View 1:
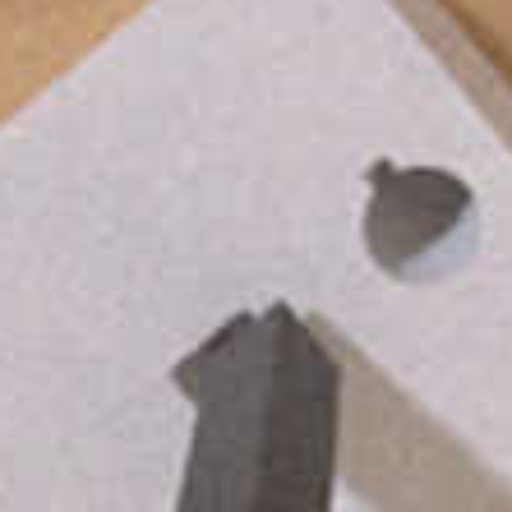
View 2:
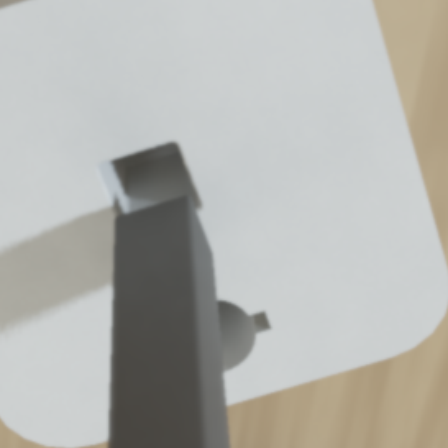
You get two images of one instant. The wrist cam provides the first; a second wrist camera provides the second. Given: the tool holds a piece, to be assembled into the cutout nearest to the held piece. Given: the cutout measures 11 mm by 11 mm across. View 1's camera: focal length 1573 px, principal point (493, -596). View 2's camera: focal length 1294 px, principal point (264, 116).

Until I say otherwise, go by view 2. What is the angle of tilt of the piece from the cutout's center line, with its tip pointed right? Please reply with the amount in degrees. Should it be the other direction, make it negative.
0
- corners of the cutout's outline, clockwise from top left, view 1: (167, 374), (245, 308), (309, 386), (231, 452)
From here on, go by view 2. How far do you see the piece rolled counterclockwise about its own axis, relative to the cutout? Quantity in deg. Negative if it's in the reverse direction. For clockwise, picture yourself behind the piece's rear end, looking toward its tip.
0
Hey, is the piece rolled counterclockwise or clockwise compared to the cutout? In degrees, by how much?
0°
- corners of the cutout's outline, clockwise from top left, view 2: (96, 165), (176, 141), (202, 209), (124, 232)
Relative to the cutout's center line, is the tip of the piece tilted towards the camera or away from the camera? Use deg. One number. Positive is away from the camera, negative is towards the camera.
-2
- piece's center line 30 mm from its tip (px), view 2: (169, 385)
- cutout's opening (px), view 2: (149, 187)
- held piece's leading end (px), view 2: (164, 235)
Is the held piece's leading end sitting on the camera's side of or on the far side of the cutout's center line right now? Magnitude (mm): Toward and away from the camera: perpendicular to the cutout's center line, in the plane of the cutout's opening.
far side, 5.3 mm
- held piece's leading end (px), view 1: (274, 365)
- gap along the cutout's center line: 3.5 mm
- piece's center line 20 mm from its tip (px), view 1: (257, 486)
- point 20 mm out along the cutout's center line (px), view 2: (150, 272)
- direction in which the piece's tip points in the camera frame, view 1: [-0.06, 0.04, 1.00]
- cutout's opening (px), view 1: (238, 380)
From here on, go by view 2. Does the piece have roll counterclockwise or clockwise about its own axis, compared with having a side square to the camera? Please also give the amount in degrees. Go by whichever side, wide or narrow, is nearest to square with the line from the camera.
counterclockwise, 17°
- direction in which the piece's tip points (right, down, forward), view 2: [-0.08, -0.48, 0.87]
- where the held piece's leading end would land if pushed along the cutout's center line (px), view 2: (164, 221)
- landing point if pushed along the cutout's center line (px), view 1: (277, 346)
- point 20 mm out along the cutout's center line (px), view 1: (211, 503)
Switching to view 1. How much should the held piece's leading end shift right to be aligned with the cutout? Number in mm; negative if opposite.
-3.5
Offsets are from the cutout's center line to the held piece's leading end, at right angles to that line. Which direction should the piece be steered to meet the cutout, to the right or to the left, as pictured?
It should be steered to the left.
